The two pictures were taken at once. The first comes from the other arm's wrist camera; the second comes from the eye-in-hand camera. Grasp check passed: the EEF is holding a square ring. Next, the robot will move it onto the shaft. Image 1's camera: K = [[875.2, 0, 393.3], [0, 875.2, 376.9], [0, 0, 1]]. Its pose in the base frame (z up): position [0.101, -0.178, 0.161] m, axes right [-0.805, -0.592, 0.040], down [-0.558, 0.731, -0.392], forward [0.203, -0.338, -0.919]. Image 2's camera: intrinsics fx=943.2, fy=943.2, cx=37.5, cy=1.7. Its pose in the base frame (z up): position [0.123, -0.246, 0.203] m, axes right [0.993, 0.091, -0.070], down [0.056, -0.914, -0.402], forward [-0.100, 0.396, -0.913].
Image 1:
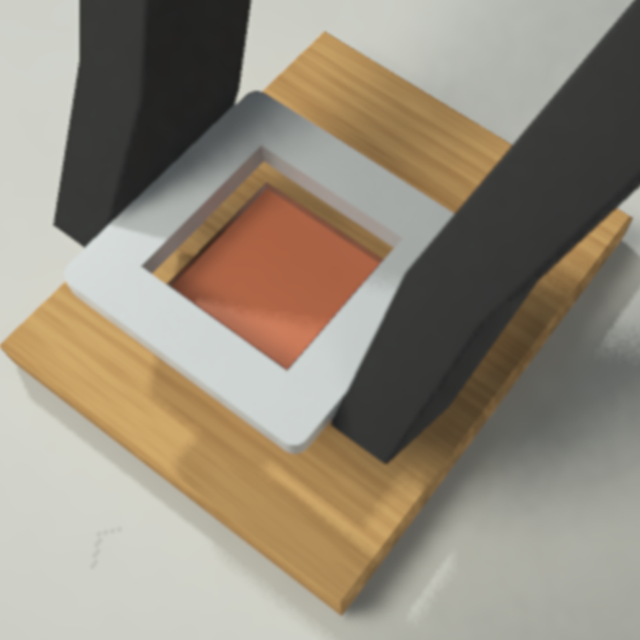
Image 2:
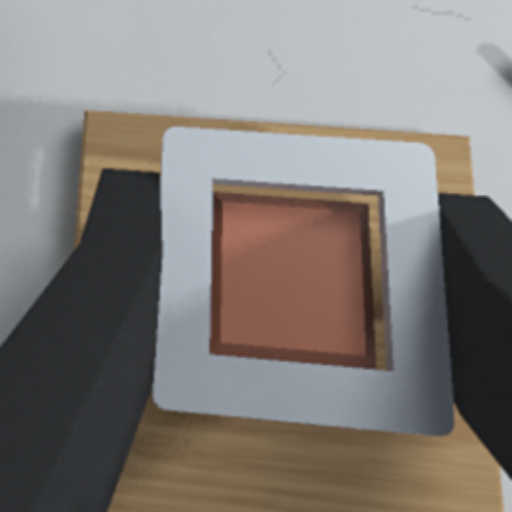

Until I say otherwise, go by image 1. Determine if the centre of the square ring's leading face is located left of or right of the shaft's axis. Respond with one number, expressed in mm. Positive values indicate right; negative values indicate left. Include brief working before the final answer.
Leading end at (275, 266), shaft at (276, 274)
Gap along the axis ≈ 2.5 mm
Pushed straight on, it lands at (277, 274)
Its miss has a component of 0.4 px right
Scale that way ≈ 6.71 px/mm
Offset = 0.4 / 6.71 = 0.1 mm
=> 0.1

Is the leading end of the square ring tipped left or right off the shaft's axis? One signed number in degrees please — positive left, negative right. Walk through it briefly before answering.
Leading end at (275, 266)
10 mm back along its center line: (269, 229)
If it were straight, that would be at (269, 228)
The difference has a component of 0.3 px right
At about 7.35 px/mm, that's 0.3 / 7.35 = 0.0 mm
Its back end leans asin(0.0 / 10) = 0° that way
=> 0

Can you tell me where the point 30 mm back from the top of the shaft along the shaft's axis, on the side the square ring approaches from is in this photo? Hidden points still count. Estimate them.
(255, 148)

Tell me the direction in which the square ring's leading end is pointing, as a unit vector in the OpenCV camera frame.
[-0.05, 0.39, 0.92]

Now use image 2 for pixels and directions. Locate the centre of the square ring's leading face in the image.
(294, 274)

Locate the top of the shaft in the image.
(291, 275)

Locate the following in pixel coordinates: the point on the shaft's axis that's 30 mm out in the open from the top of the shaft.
(332, 244)

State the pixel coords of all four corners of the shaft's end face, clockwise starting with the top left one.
(222, 201), (359, 211), (365, 355), (220, 342)

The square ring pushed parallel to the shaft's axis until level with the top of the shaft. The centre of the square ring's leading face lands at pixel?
(291, 276)
